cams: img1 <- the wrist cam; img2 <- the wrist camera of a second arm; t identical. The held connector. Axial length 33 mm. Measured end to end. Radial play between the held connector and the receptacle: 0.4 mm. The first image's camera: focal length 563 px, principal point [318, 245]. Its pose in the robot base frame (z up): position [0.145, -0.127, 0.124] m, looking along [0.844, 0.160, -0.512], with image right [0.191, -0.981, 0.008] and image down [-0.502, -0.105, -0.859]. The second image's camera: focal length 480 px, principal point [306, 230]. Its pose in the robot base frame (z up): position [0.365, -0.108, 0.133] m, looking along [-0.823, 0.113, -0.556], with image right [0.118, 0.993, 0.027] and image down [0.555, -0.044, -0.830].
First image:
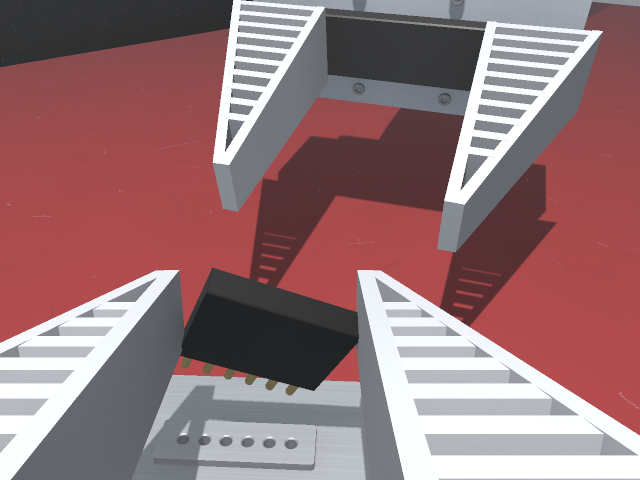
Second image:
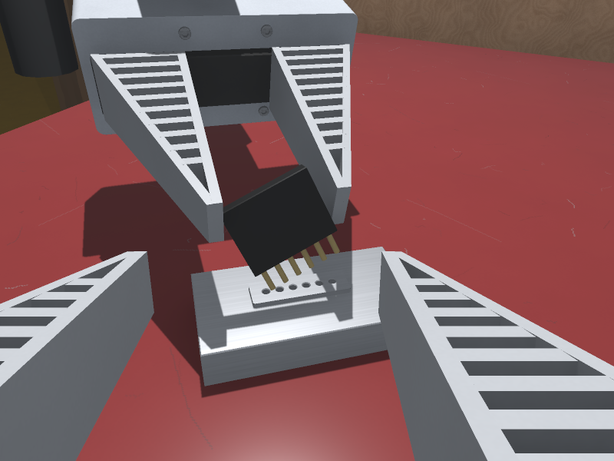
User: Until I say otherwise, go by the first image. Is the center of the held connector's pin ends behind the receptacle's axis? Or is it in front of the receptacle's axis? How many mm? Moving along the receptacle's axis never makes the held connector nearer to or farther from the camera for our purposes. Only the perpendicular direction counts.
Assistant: Behind, 6.9 mm
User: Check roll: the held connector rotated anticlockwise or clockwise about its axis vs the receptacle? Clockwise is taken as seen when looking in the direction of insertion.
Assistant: Anticlockwise
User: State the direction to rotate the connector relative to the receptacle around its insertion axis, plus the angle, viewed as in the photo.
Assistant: clockwise, 3°
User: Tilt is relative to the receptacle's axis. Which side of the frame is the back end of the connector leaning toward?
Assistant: Right
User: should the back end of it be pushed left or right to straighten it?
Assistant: left
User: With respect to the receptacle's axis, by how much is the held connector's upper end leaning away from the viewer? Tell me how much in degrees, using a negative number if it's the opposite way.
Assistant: -22
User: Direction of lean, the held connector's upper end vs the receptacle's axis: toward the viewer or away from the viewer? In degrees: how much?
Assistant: Toward, 22 deg
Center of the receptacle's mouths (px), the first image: [236, 441]
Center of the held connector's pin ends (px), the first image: [238, 378]
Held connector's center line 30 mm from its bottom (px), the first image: [283, 310]
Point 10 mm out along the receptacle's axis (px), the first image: [233, 410]
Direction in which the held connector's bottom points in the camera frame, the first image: [-0.39, 0.61, 0.69]
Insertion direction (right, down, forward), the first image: [-0.01, 0.86, 0.51]
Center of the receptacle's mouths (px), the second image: [299, 285]
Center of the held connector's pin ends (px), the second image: [305, 270]
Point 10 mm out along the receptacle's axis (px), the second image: [300, 264]
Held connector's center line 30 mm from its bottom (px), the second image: [265, 196]
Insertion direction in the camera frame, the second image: [-0.03, 0.83, 0.56]
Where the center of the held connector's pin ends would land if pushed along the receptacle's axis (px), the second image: [304, 298]
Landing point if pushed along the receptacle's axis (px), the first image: [241, 417]
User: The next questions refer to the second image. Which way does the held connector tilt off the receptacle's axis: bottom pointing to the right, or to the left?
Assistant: Right
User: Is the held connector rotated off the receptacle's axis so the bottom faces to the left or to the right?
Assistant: Right
